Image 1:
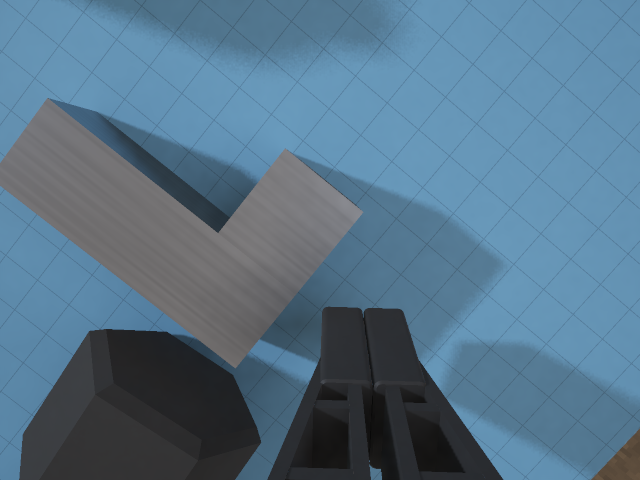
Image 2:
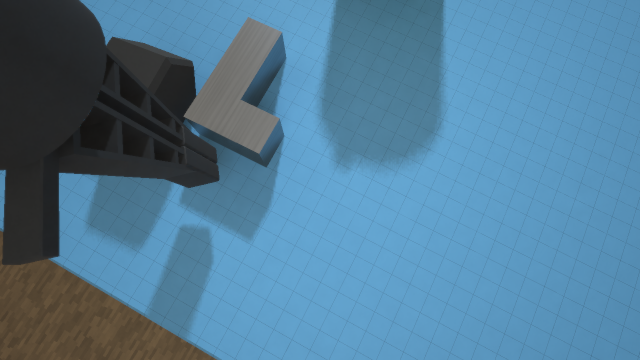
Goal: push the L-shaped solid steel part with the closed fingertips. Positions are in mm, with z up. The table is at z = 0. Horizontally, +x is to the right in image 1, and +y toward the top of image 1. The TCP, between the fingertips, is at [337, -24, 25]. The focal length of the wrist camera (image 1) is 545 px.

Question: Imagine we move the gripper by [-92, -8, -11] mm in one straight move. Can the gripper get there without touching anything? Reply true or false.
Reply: false
